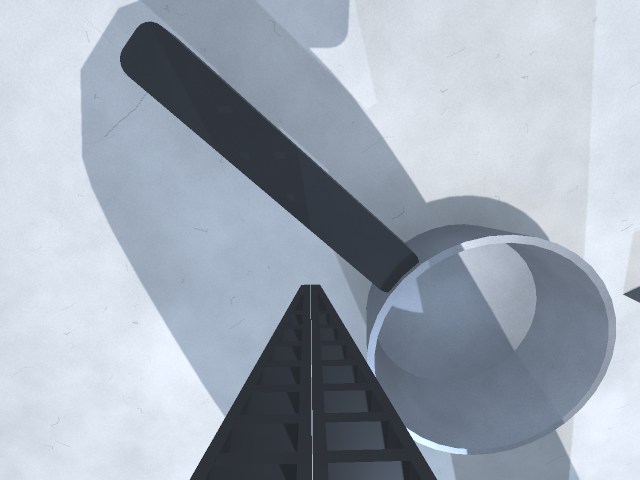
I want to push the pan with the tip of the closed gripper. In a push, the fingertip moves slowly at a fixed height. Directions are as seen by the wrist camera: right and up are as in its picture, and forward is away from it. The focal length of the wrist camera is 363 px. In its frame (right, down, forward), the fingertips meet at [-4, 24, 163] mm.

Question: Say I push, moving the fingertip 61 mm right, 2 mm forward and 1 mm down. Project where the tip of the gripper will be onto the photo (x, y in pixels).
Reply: [444, 293]

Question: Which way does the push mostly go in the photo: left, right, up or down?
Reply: right

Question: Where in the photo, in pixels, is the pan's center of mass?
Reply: [449, 309]

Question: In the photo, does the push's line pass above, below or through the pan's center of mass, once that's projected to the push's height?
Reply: Above it

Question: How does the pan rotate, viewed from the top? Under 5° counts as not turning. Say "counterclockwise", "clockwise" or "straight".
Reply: clockwise

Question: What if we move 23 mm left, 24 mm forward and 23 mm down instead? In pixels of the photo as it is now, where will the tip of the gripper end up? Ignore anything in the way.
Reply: [268, 331]
